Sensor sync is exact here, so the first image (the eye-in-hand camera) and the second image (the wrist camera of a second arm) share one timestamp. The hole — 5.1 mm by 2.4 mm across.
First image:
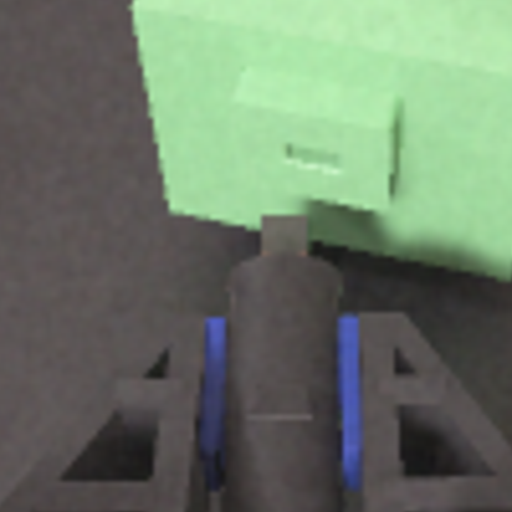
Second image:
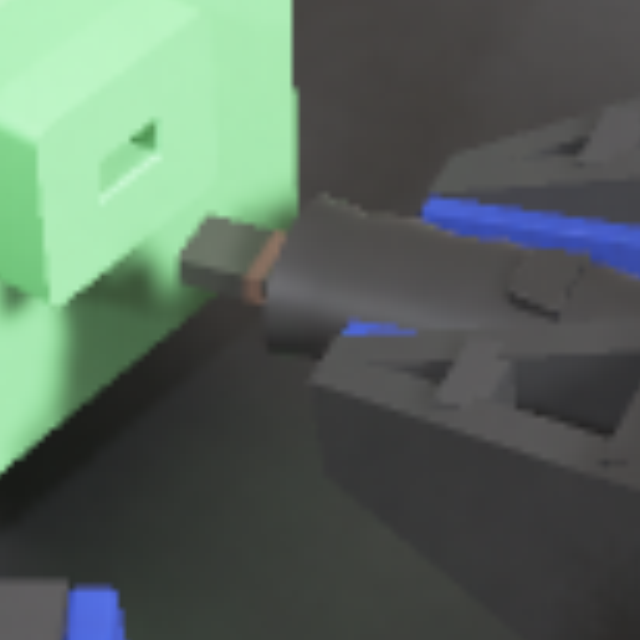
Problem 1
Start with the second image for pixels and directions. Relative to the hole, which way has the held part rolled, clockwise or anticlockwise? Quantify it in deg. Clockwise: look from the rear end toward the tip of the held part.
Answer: Can't tell exactly from this view: somewhere between 18° clockwise and 11° anticlockwise. A closer look or another angle would help.
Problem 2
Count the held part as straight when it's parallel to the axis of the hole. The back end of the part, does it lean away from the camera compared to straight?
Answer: Yes
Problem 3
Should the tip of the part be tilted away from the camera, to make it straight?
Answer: Yes
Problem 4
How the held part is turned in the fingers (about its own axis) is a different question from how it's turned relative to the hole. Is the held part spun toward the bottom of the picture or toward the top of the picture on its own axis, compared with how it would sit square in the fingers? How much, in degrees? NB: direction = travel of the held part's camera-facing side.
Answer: Hard to tell from this view: somewhere between 15° up and 15° down. A closer look or another angle would help.
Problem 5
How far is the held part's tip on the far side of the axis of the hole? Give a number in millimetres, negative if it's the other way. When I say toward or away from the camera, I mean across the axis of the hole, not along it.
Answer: 1.5
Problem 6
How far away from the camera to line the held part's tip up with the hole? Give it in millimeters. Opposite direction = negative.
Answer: -1.5
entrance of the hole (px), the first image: (311, 158)
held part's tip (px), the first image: (285, 220)
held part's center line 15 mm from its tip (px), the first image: (283, 356)
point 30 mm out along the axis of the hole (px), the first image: (221, 433)
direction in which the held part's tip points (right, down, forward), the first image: [0.00, -0.85, 0.53]
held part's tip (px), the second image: (191, 247)
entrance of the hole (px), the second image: (130, 159)
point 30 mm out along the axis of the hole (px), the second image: (553, 362)
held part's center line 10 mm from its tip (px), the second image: (351, 287)
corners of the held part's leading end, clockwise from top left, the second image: (206, 213), (208, 237), (176, 282), (174, 258)
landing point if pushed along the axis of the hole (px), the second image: (120, 213)
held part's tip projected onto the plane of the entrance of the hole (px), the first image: (299, 176)
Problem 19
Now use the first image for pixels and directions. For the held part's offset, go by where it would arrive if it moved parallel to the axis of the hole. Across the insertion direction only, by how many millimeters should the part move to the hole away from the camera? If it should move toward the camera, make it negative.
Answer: -3.4 mm
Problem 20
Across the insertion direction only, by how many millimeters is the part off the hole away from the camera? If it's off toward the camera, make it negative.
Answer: +3.4 mm
